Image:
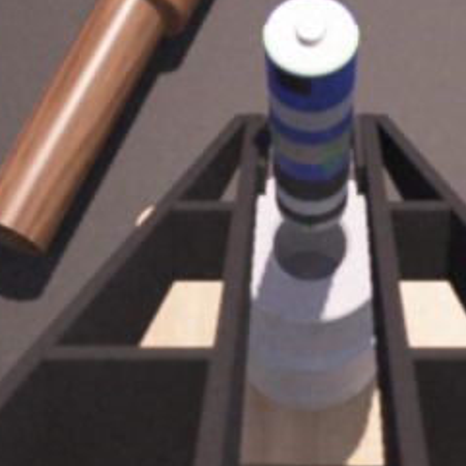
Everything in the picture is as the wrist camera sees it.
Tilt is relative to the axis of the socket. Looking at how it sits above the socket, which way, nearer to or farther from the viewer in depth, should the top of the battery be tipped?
Toward the viewer
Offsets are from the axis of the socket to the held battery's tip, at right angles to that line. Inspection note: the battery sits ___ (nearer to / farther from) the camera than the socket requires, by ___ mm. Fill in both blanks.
Farther from, 2 mm
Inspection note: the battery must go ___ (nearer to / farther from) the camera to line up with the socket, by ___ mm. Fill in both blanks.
Nearer to, 2 mm
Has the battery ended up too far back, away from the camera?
Yes
